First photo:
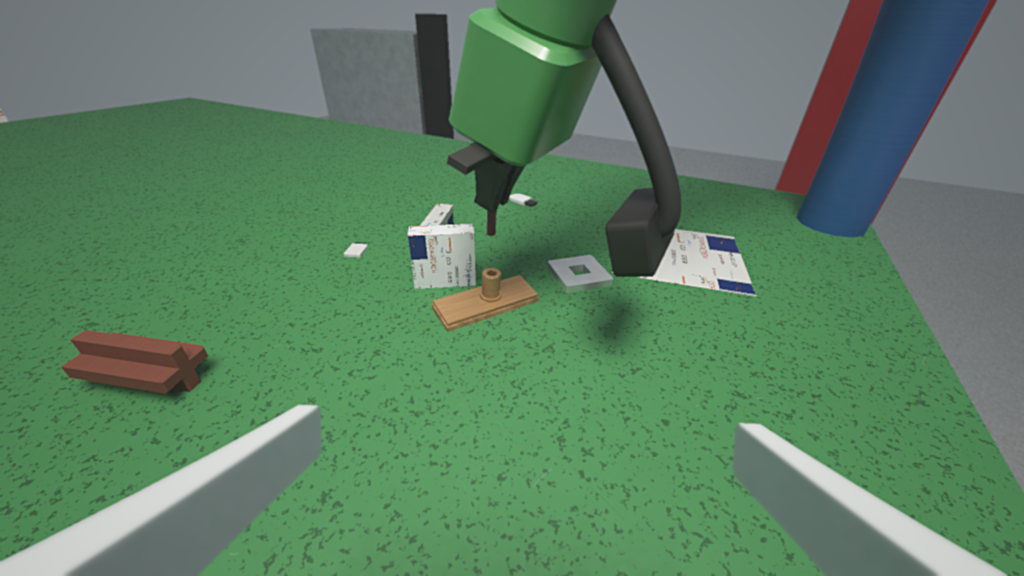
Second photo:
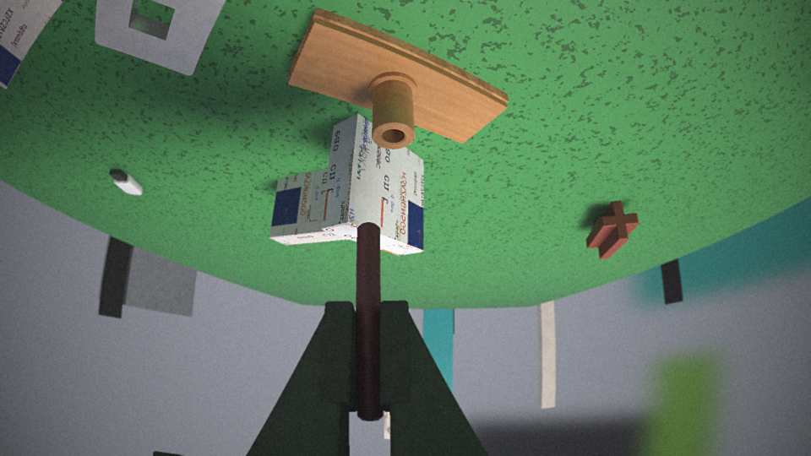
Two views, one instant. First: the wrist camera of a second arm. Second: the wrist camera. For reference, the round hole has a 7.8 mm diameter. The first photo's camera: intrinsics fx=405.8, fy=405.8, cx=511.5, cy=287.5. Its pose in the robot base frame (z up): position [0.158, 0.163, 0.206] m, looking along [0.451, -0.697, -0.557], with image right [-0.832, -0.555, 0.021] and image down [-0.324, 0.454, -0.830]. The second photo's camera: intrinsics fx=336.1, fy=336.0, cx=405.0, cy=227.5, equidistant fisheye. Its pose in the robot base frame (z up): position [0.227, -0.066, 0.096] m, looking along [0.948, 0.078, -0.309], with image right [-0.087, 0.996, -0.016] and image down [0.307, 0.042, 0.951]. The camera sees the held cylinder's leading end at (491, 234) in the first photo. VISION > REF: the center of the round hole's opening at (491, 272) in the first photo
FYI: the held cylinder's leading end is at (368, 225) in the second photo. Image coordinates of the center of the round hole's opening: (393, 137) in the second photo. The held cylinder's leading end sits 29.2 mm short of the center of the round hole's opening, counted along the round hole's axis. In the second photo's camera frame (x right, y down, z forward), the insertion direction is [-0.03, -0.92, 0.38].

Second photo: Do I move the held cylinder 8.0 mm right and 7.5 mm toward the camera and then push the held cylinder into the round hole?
Yes. It's already straight, so go ahead.

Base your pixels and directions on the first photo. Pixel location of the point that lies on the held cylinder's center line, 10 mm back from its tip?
(491, 223)

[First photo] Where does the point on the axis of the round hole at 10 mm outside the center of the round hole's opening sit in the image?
(492, 262)

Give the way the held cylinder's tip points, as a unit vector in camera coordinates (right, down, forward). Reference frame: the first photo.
[-0.07, 0.78, 0.62]

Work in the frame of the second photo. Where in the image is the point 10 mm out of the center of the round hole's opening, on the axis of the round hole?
(393, 161)

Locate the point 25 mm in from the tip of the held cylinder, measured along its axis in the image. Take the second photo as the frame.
(368, 303)

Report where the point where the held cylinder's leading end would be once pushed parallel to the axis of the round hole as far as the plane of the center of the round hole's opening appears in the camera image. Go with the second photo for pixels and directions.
(370, 150)

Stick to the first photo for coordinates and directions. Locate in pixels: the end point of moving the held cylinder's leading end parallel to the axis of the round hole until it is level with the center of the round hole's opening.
(489, 265)
